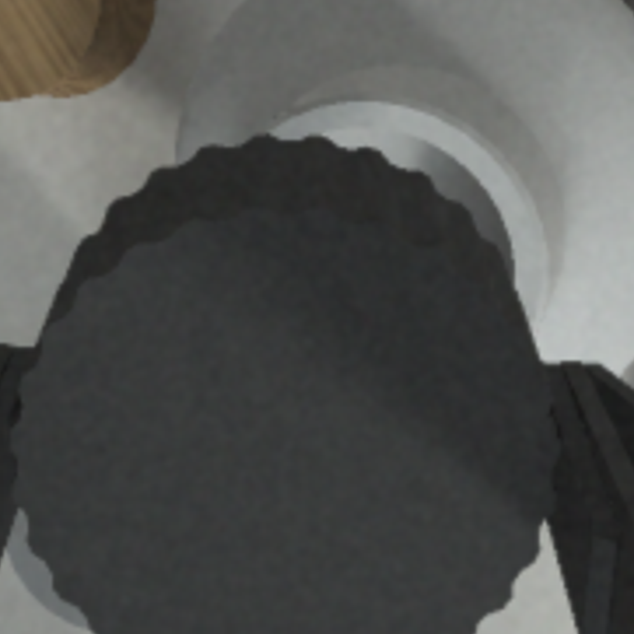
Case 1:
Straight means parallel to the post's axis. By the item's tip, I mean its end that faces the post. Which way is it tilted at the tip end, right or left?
left
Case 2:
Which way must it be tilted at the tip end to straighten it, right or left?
right
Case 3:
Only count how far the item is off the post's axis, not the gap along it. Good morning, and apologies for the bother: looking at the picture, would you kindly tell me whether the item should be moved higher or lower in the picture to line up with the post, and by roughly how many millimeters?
Lower, by 1 mm
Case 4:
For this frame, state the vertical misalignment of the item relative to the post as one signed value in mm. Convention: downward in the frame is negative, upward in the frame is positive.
+1 mm
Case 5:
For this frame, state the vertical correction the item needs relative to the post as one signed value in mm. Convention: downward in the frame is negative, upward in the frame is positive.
-1 mm
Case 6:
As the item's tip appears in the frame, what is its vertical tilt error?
Tip tilted up
